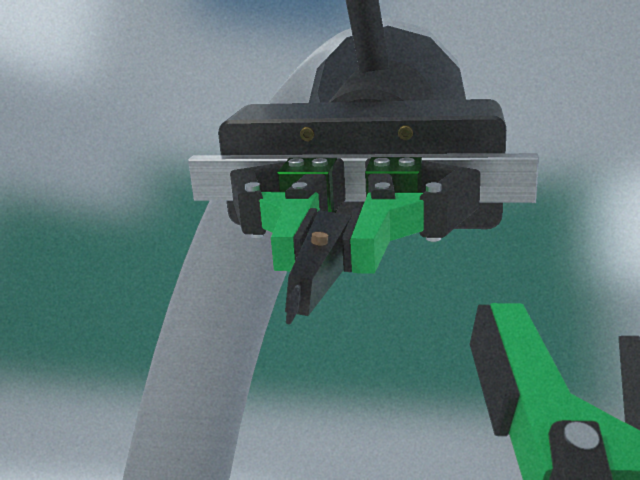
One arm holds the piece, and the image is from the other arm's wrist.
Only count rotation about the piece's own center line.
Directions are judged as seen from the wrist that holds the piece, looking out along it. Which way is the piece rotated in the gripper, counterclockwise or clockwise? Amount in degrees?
Counterclockwise, 9°
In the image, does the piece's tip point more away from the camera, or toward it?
Toward
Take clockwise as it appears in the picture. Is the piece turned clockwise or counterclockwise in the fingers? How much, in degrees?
Clockwise, 9°
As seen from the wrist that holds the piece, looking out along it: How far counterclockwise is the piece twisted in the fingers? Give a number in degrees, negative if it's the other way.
9
